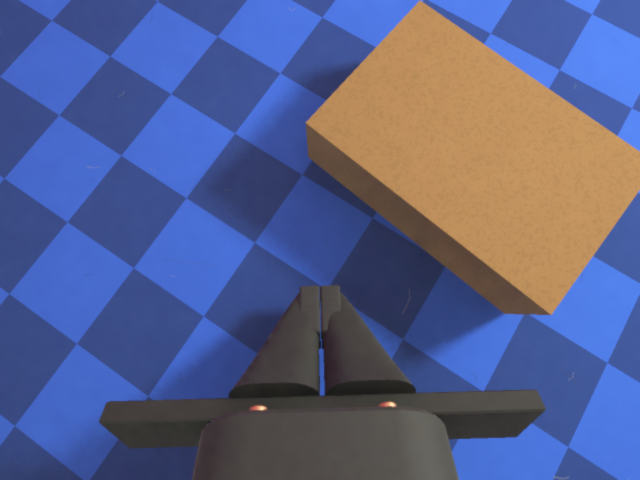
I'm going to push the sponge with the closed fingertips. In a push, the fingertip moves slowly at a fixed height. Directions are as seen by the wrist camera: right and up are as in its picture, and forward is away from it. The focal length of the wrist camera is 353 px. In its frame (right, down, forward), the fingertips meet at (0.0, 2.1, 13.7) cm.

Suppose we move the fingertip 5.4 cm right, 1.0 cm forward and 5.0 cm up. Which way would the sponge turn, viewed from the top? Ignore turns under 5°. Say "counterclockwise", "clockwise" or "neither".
neither

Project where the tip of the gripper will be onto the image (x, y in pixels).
(448, 171)

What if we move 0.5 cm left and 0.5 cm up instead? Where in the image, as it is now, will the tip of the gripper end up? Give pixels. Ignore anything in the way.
(306, 282)
